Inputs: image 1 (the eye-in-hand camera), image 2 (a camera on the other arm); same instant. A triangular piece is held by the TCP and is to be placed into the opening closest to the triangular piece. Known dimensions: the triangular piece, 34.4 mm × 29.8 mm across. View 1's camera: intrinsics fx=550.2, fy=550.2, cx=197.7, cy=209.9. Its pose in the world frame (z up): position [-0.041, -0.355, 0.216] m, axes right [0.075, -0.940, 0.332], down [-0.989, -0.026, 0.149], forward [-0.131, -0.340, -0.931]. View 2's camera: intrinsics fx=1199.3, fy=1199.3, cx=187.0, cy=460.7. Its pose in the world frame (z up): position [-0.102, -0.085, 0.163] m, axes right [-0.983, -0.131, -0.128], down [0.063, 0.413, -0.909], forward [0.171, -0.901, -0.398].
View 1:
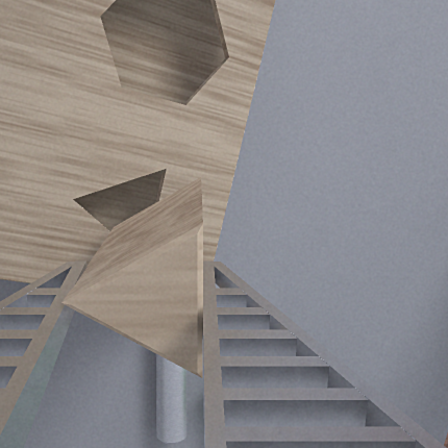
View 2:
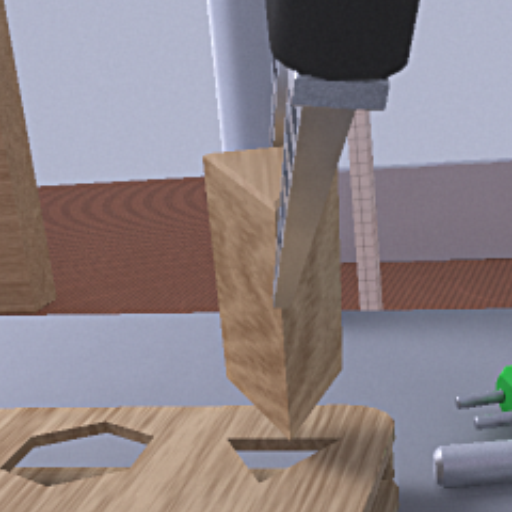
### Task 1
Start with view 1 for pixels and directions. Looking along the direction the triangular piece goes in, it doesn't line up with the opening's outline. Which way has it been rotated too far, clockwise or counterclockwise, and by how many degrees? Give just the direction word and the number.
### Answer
counterclockwise 14
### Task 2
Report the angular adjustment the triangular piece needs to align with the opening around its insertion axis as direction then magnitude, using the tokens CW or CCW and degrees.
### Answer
CW 14
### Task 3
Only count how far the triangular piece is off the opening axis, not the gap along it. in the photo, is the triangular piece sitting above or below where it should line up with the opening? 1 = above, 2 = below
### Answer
2
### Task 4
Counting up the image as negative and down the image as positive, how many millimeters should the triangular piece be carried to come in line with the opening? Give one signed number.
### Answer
-4 mm
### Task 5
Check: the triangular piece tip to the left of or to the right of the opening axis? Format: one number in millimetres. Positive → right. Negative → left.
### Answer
12
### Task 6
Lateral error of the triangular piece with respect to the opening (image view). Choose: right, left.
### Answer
Right
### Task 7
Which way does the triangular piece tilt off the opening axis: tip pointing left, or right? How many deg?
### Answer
19° right
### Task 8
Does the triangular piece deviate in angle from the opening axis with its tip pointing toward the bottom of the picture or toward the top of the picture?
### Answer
up
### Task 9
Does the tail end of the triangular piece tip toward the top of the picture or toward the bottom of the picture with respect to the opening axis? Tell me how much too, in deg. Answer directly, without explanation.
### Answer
2° down
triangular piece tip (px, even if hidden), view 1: (172, 226)
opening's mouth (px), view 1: (129, 210)
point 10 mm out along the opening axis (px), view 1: (135, 214)
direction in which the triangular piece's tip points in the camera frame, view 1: [0.00, -0.19, 0.98]
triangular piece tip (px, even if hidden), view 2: (286, 397)
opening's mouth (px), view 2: (275, 452)
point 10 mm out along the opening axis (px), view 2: (272, 420)
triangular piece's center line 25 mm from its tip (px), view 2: (282, 329)
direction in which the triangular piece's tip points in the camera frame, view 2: [0.11, 0.72, 0.68]
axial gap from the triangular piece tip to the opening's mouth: 12 mm
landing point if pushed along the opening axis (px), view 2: (290, 434)
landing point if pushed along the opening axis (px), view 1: (163, 220)
